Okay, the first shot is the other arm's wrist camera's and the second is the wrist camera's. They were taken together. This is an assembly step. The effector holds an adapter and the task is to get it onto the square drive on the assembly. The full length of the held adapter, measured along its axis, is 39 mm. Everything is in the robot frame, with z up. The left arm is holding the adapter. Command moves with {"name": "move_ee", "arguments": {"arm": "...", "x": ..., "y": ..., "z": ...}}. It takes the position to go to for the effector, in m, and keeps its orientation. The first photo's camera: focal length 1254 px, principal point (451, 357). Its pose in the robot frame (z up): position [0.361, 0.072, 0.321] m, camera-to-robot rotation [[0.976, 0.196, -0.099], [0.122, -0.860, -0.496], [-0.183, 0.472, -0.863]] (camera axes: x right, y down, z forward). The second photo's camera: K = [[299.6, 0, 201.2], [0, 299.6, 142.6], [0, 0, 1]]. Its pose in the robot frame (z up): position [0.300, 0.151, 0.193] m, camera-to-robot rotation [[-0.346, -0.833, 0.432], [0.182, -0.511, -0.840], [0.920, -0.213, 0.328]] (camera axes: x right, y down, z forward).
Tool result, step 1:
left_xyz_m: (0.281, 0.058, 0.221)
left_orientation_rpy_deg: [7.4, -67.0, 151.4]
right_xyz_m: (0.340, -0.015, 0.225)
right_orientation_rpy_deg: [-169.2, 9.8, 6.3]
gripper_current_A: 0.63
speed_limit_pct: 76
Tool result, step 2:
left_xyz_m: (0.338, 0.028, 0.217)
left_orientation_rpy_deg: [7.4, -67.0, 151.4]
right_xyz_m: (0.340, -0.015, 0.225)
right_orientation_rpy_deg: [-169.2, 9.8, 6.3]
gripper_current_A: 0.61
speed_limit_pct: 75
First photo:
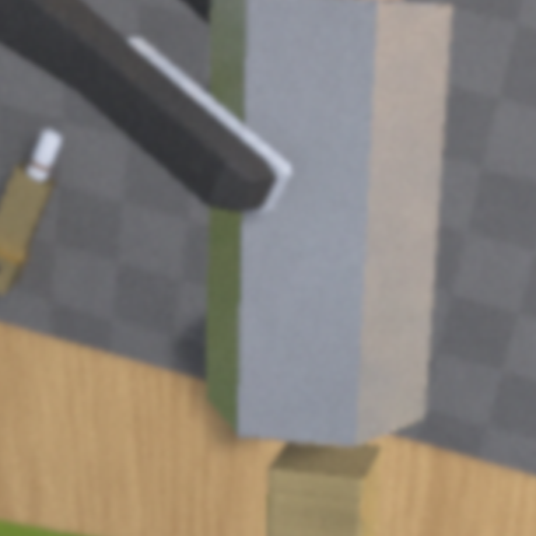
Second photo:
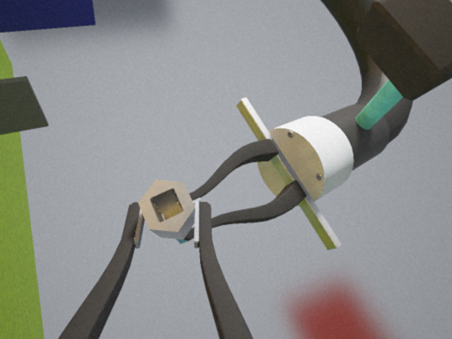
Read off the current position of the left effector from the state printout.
(0.338, 0.028, 0.217)

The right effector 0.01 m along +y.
{"name": "move_ee", "arguments": {"arm": "right", "x": 0.340, "y": -0.005, "z": 0.225}}

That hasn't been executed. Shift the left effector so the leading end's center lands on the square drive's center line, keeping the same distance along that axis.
{"name": "move_ee", "arguments": {"arm": "left", "x": 0.339, "y": 0.028, "z": 0.217}}

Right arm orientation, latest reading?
[-169.2, 9.8, 6.3]

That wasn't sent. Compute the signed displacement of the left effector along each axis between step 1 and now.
(0.057, -0.030, -0.004)
